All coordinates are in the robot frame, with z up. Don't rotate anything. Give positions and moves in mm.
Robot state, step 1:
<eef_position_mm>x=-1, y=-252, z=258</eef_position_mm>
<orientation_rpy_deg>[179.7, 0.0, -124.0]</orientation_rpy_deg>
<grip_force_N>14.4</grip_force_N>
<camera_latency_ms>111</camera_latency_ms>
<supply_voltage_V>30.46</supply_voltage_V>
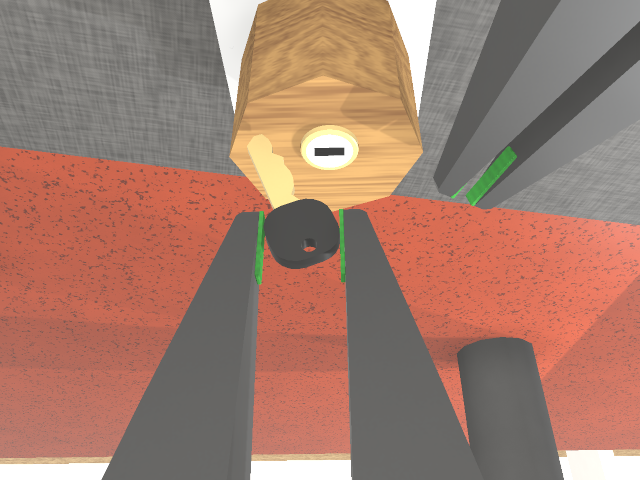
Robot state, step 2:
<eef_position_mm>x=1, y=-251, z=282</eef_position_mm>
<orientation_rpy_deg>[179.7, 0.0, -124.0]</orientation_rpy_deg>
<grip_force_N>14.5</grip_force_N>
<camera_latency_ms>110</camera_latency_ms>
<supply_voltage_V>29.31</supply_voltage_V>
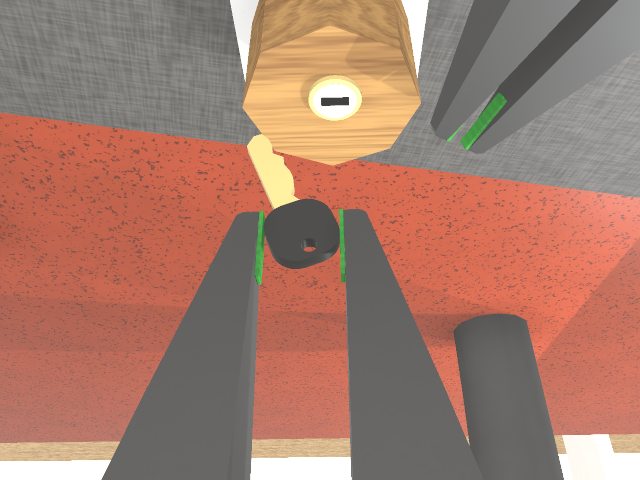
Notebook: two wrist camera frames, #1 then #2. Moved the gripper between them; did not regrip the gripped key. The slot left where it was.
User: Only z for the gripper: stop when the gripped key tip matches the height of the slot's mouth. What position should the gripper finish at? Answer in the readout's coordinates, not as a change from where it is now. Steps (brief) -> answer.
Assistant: Now at x=1, y=-251, z=282
Move by x=0, y=0, z=-24
x: 1 + 0 = 1
y: -251 + 0 = -251
z: 282 - 24 = 258
=> x=1, y=-251, z=258

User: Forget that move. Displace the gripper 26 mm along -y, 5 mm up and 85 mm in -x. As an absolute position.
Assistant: x=-84, y=-277, z=287

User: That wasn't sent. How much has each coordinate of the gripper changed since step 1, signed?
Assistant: x=2, y=1, z=24
